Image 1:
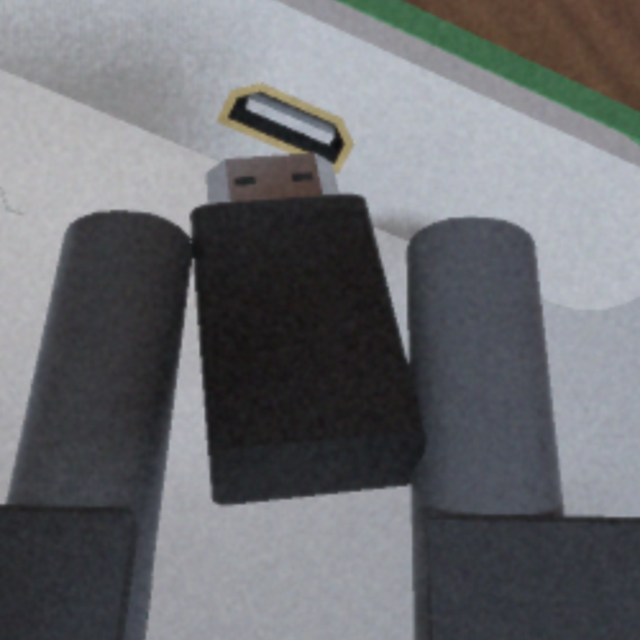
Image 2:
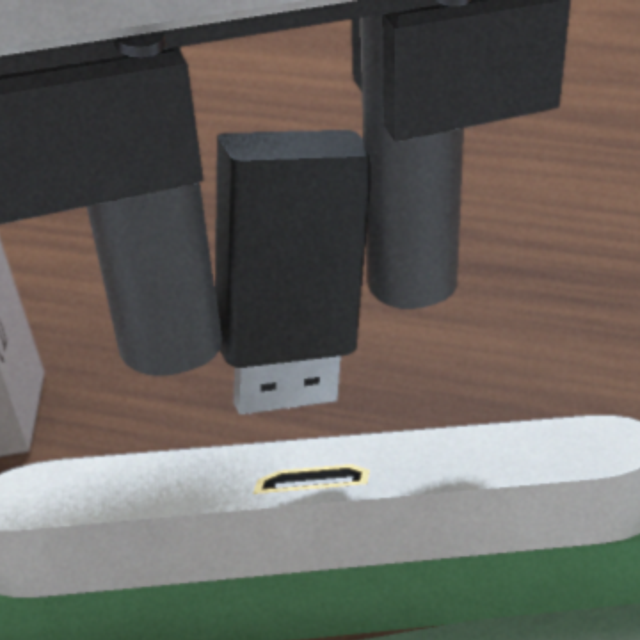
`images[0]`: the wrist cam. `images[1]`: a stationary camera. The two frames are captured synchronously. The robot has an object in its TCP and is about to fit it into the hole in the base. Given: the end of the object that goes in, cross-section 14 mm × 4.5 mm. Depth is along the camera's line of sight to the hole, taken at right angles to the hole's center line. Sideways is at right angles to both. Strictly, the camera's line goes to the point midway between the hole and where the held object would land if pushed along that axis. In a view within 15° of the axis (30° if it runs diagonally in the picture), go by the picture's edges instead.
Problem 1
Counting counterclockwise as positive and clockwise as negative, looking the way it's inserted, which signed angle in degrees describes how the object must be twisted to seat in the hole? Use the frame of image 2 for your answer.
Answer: -25.2°

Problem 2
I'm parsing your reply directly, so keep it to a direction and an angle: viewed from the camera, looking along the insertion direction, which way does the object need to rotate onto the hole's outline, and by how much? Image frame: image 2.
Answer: clockwise 25.2°

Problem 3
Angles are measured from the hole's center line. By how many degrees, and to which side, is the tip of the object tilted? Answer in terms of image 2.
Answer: 11.0° to the left

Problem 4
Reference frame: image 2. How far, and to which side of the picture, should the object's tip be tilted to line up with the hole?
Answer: 11.0° to the right

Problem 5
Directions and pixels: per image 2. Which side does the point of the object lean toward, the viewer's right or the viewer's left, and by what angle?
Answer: The viewer's left, 11.0°

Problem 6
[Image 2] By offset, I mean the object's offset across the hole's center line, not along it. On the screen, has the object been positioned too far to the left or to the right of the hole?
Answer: It has been positioned too far to the left.

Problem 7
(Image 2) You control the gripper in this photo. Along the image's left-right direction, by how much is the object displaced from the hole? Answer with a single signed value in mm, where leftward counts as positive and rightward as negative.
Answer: +2 mm

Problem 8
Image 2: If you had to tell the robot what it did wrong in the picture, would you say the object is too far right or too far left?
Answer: I'd say it's too far left.

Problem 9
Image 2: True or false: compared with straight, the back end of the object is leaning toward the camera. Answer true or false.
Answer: true
